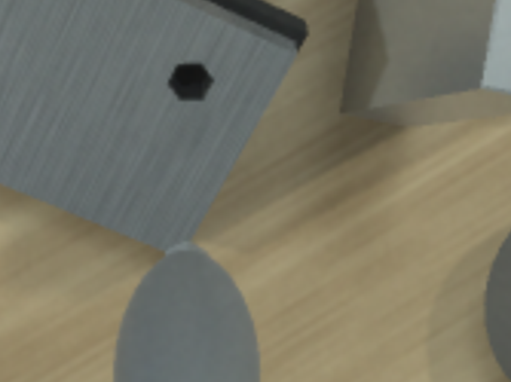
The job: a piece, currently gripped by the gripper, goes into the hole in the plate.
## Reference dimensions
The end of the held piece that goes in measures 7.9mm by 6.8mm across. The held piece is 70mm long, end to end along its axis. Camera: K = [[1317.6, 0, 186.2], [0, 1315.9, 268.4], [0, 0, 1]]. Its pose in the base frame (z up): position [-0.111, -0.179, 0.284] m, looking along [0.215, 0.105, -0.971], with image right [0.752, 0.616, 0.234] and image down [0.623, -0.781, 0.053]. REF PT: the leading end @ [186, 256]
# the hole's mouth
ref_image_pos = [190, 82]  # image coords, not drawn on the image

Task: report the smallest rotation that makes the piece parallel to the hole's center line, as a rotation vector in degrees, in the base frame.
[0, 0, 0]

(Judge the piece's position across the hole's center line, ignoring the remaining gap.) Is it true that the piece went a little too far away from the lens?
No

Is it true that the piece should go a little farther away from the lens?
Yes

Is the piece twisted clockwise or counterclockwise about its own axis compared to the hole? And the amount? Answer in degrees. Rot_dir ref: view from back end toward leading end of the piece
counterclockwise, 22 deg

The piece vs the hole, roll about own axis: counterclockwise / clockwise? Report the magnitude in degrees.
counterclockwise, 22 deg

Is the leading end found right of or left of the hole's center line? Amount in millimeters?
left, 0.8 mm

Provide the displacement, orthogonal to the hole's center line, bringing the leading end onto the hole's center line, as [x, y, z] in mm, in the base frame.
[2.0, -0.8, -0.9]

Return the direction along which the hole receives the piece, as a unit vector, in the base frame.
[-0.15, 0.51, -0.85]
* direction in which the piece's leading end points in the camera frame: [0.00, -0.54, 0.84]
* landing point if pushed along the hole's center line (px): [186, 71]
